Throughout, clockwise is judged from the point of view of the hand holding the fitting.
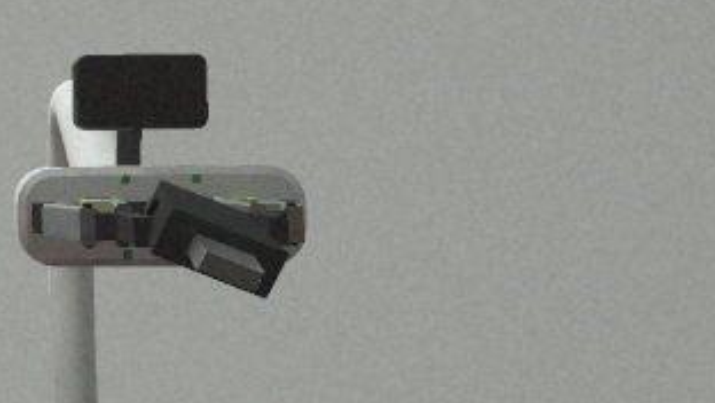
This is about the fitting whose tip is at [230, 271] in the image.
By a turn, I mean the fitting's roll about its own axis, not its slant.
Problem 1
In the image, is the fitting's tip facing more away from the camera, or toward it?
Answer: toward

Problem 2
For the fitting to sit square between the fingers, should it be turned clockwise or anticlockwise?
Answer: clockwise

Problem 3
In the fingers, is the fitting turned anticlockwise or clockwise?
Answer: anticlockwise
